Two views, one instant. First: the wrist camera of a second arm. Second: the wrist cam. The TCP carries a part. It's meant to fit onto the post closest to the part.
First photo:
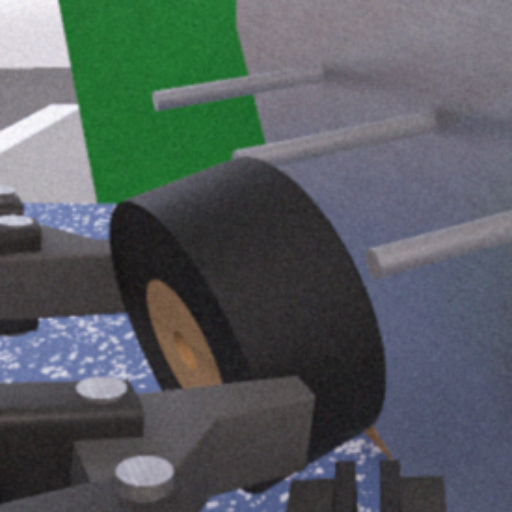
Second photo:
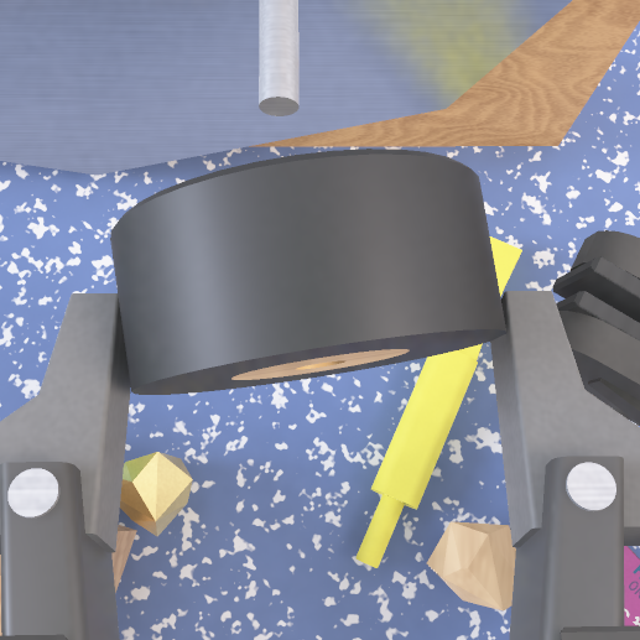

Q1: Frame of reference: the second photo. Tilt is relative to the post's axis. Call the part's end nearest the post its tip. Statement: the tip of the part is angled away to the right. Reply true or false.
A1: false
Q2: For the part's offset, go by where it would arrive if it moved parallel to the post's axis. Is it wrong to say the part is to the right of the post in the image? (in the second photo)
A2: No
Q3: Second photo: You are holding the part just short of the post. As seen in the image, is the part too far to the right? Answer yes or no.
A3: Yes
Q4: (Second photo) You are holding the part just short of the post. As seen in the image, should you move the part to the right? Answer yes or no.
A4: No
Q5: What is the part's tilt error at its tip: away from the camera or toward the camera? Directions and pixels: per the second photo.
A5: The tip is off by 6° toward the camera.
